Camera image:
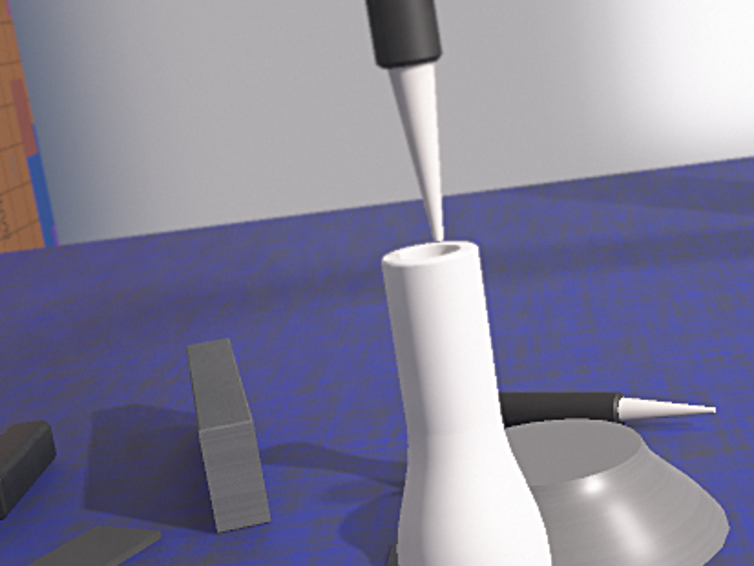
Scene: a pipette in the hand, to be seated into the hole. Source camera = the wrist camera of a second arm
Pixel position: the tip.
(438, 240)
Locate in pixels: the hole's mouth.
(429, 251)
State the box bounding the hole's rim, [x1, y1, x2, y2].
[396, 244, 461, 259]
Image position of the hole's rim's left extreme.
(396, 256)
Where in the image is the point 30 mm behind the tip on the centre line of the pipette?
(409, 62)
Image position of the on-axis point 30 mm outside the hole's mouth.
(403, 77)
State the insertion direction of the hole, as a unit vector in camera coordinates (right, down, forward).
[0.13, 0.96, 0.24]
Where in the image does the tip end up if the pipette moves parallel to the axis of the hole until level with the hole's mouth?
(440, 254)
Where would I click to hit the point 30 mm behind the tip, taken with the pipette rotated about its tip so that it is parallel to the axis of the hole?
(412, 62)
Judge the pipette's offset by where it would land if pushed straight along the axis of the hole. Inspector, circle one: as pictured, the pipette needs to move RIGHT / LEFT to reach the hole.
Left
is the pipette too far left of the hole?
no
